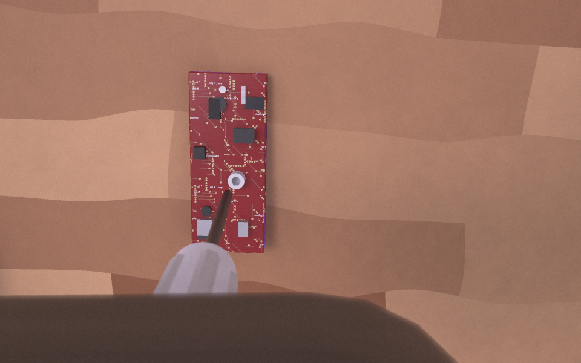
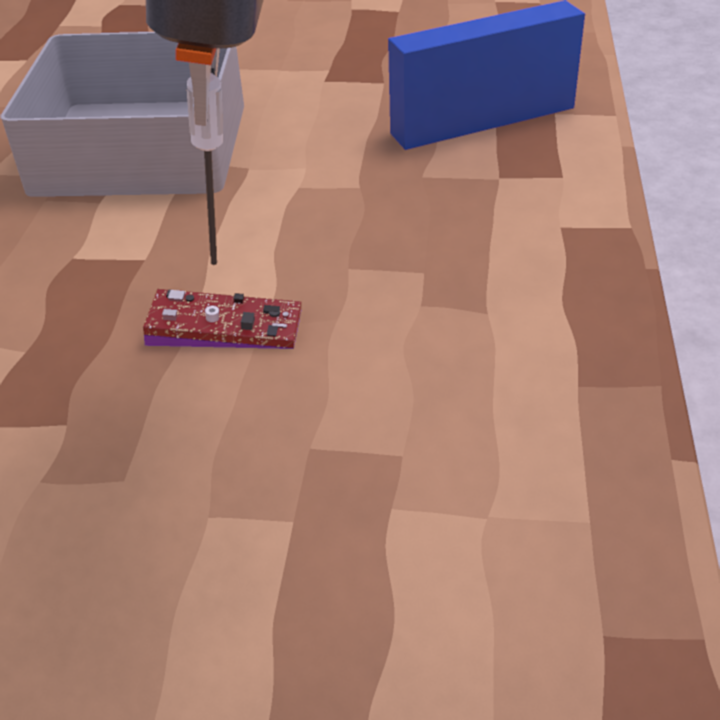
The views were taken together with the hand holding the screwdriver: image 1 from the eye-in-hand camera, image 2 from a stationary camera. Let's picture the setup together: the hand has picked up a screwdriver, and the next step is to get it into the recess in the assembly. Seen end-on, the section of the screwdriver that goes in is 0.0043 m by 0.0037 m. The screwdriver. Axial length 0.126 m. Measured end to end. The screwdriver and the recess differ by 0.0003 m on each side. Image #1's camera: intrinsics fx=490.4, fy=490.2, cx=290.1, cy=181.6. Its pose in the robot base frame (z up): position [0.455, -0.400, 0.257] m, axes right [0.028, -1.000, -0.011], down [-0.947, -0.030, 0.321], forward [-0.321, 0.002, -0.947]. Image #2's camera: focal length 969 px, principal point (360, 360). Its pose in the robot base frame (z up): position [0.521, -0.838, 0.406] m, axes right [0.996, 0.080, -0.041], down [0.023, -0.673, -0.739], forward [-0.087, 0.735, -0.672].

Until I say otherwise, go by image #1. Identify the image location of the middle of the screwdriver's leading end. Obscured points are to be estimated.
(227, 193)

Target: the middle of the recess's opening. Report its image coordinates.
(236, 181)

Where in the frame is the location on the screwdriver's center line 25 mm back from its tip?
(223, 209)

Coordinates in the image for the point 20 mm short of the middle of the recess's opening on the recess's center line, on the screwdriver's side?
(231, 191)

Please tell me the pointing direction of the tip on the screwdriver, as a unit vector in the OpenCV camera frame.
[-0.05, -0.21, 0.98]

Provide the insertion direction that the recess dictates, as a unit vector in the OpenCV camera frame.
[0.01, -0.23, 0.97]

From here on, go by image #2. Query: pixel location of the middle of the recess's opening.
(212, 310)

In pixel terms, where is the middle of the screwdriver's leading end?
(214, 263)

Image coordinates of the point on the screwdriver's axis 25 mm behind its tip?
(212, 231)

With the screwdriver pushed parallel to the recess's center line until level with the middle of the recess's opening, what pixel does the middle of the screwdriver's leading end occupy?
(217, 311)

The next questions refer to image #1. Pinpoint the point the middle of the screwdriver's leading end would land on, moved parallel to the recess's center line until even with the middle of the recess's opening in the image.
(237, 174)

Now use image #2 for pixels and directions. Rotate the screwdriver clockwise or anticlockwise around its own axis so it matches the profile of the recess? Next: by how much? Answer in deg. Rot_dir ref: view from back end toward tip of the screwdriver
Can't tell exactly from this view: probably between 11° clockwise and 18° anticlockwise. A closer look or another angle would help.

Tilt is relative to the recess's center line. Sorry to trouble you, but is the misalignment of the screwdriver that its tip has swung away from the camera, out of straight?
Yes

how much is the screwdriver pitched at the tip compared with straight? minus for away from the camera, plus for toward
-4°

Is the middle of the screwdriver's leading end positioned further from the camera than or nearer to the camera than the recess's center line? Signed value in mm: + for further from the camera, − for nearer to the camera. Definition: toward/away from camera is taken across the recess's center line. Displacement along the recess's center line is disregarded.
-1.7

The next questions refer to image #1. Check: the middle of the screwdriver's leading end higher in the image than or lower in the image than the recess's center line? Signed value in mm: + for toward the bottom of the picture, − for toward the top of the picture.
-3.5
